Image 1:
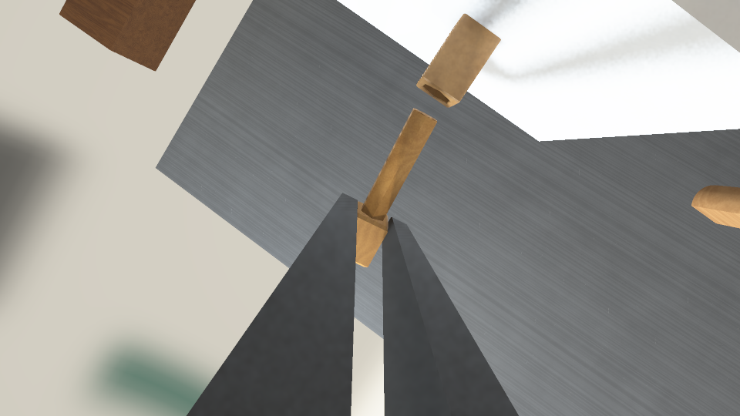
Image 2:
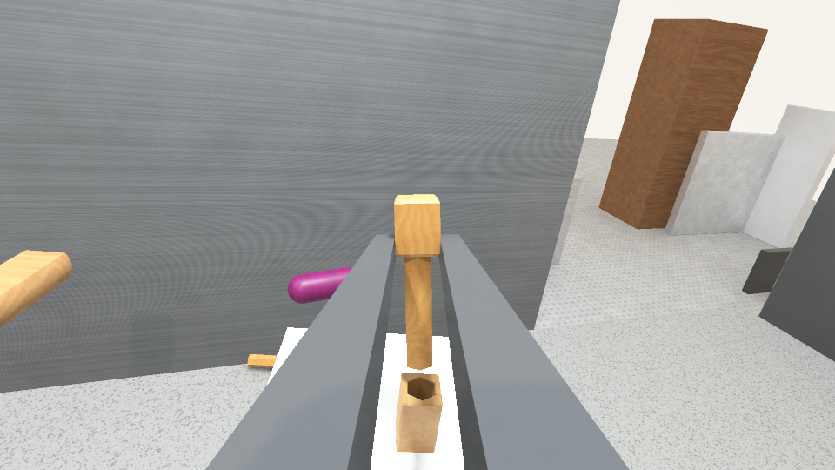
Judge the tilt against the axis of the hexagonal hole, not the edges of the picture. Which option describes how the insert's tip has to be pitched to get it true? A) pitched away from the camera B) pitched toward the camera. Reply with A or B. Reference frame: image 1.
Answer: A
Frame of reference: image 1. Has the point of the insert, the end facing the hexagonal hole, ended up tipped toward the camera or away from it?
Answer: Toward the camera
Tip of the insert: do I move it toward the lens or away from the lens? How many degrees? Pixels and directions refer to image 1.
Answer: Away from the lens, 12.8°
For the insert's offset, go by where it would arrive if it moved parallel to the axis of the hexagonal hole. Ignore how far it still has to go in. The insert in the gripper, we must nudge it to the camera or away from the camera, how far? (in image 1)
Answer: To the camera, 4.2 mm.
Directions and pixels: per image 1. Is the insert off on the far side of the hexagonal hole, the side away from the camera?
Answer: Yes
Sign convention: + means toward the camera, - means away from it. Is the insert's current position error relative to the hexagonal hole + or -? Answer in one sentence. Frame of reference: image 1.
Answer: The error is -.
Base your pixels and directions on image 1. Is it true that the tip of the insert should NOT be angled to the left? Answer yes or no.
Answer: yes
